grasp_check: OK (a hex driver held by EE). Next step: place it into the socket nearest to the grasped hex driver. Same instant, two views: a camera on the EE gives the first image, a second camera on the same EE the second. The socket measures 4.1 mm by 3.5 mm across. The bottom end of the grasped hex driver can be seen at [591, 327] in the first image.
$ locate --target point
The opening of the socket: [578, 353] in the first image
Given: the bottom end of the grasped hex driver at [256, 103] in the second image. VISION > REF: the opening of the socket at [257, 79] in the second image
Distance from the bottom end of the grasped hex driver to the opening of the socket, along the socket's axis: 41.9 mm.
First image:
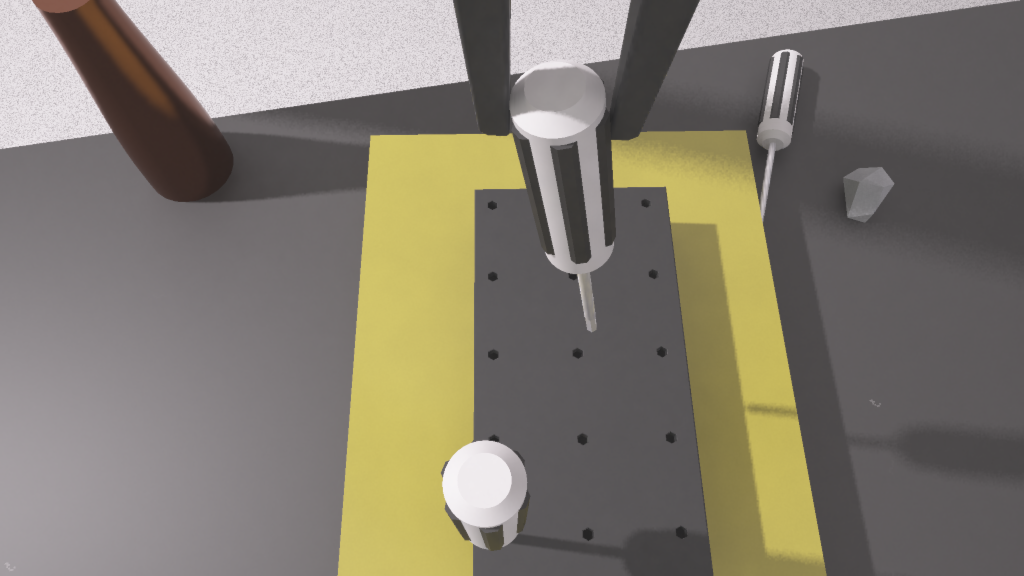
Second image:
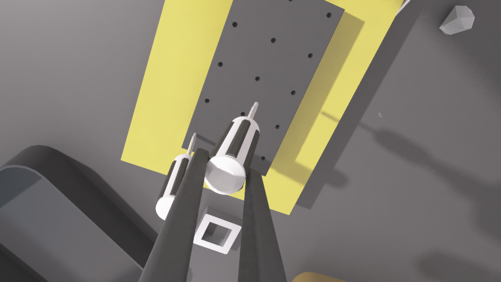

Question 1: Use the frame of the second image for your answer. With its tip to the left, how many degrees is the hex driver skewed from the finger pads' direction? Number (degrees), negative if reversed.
-9

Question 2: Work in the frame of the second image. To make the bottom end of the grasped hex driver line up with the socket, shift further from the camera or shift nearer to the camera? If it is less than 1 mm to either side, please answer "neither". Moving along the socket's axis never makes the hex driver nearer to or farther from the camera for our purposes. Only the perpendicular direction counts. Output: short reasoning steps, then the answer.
The second image: tip at [256, 103], socket at [257, 79]
The first image: tip at [591, 327], socket at [578, 353]
Let g be the gap along the axis, d the offset away from the second image's camera, and s the offset to the right in the second image
s ≈ -2.7 mm
In the second image it looks 16.1 mm out along the axis: 0.25 g + 0.97 d + 0.02 s = 16.1
In the first image it looks 8.5 mm out along the axis: 0.34 g - 0.67 d + 0.66 s = 8.5
Solving: g = 41.8 mm, d = 5.9 mm
So: nearer

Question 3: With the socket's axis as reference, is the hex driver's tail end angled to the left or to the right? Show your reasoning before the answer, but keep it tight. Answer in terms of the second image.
Tip at [256, 103]
50 mm back along its center line: [245, 127]
If it were straight, that would be at [259, 133]
The difference has a component of 12.7 px to the left
At about 1.86 px/mm, that's 12.7 / 1.86 = 6.8 mm
Its tail end leans asin(6.8 / 50) = 8° that way, so its tip points to the right
So: left

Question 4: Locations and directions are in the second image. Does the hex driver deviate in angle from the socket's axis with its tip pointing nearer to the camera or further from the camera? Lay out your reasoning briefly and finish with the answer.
Tip at [256, 103]
50 mm back along its center line: [245, 127]
If it were straight, that would be at [259, 133]
The difference has a component of 6.6 px nearer to the camera
At about 1.72 px/mm, that's 6.6 / 1.72 = 3.8 mm
Its tail end leans asin(3.8 / 50) = 4° that way, so its tip points further from the camera
So: further

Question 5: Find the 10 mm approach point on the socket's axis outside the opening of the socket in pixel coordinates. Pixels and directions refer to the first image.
[580, 343]

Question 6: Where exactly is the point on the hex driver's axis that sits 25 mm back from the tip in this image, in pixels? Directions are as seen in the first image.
[586, 294]

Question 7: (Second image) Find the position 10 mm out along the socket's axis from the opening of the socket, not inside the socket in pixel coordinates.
[258, 82]

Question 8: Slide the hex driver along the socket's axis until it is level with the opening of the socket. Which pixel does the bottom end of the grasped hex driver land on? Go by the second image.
[254, 86]

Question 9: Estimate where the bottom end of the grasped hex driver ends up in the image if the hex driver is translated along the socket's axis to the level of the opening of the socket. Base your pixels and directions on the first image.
[579, 370]
